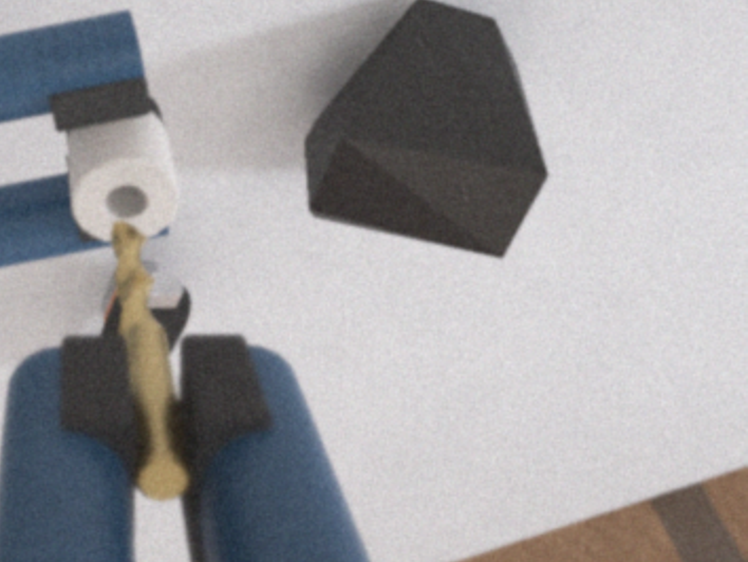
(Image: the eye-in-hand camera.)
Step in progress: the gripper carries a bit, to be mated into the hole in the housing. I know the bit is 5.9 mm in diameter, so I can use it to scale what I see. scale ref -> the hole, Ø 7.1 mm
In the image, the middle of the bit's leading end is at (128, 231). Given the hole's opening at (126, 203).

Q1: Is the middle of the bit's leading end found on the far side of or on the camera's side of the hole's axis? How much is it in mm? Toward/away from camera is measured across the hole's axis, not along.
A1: 1.0 mm to the far side
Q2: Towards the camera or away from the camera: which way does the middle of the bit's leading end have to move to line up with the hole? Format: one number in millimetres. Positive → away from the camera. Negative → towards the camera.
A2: -1.0
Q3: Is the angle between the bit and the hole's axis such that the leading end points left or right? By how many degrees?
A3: 0°
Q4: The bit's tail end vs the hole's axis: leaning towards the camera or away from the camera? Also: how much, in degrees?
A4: 17° towards
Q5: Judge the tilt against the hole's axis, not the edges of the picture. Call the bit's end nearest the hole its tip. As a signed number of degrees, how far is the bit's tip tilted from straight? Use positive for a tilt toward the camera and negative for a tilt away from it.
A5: -17°
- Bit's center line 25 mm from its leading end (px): (138, 305)
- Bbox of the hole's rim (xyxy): [104, 186, 147, 219]
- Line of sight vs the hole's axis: 39°
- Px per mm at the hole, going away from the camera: 4.7
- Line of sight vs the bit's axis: 24°
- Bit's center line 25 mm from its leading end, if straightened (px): (146, 348)
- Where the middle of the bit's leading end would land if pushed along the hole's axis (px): (124, 207)
